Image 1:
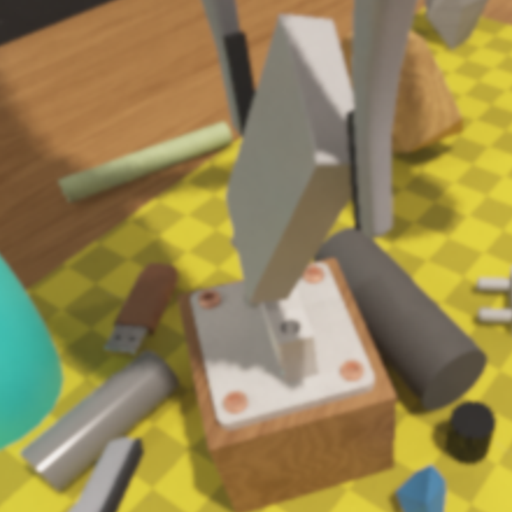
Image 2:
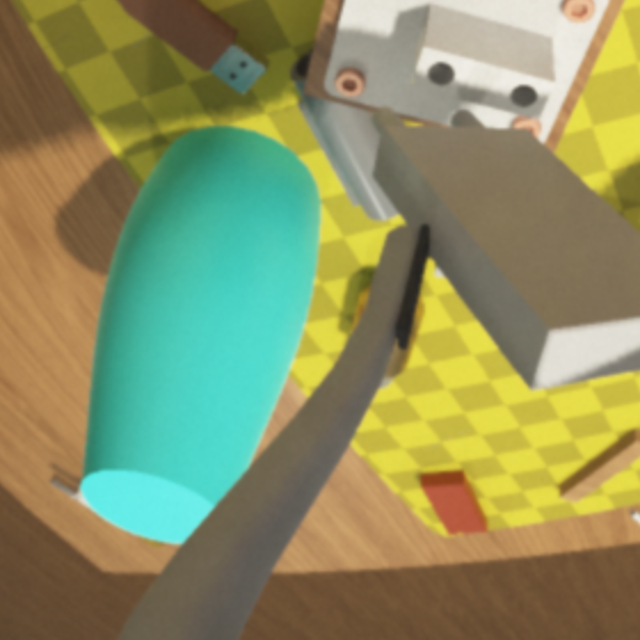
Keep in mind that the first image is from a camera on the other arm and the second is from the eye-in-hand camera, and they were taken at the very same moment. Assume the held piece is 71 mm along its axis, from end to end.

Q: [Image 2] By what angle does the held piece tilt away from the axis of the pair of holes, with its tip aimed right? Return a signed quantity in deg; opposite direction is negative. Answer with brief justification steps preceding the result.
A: Tip at (422, 118)
50 mm back along its center line: (553, 263)
If it were straight, that would be at (399, 322)
The difference has a component of 149.9 px right
At about 6.69 px/mm, that's 149.9 / 6.69 = 22.4 mm
Its tail end leans asin(22.4 / 50) = 27° that way, so its tip points left
=> -27
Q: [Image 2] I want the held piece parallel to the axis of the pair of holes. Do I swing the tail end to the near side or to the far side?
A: Far side
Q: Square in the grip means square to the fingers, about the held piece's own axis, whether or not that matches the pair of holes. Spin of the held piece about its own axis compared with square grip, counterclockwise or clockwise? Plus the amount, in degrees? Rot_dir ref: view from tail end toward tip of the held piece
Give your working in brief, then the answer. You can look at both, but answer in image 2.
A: Across its tip, its midline runs from (419, 129) to (425, 106)
Square in the fingers, that would run from (422, 128) to (422, 107)
So it's rolled about 14° clockwise
=> Clockwise, 14°
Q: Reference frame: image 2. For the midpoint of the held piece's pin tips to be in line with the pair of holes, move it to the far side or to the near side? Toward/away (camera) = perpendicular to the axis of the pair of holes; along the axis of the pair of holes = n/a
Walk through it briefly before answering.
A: Image 2: tip at (422, 118), pair of holes at (482, 84)
Image 1: tip at (245, 271), pair of holes at (283, 304)
Let g be the gap along the axis, d the offset away from image 2's camera, and s the offset to the right in image 2
s ≈ -11.0 mm
In image 2 it looks 6.9 mm out along the axis: 0.58 g + 0.81 d + 0.04 s = 6.9
In image 1 it looks 10.2 mm out along the axis: 0.7 g - 0.22 d - 0.68 s = 10.2
Solving: g = 5.5 mm, d = 5.1 mm
=> Near side
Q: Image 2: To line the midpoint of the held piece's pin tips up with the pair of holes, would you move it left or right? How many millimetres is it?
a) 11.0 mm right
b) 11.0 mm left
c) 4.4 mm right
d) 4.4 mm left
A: a
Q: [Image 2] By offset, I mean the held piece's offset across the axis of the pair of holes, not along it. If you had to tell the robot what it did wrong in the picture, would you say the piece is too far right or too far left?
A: I'd say it's too far left.
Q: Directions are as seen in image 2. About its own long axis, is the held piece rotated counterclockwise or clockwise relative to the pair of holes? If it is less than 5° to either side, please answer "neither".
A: neither
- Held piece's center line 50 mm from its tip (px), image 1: (293, 160)
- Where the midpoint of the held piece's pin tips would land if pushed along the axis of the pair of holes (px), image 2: (424, 100)
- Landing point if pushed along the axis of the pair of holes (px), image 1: (249, 286)
